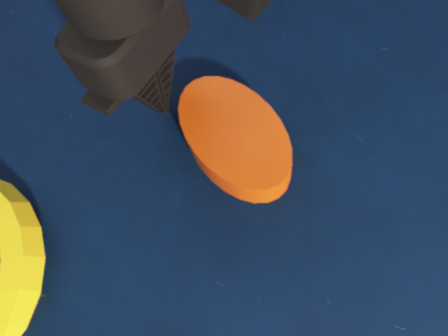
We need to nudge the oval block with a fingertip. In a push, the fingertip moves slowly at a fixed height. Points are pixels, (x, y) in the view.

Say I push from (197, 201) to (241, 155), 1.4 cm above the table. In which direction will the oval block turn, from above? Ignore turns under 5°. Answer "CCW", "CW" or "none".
CCW
